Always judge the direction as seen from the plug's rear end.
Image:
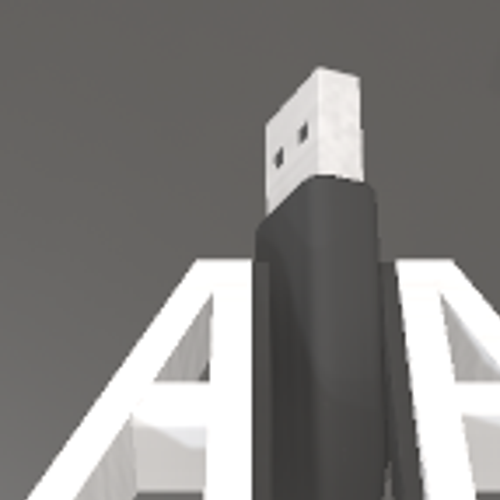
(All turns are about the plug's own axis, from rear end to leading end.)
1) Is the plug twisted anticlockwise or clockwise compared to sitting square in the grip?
clockwise
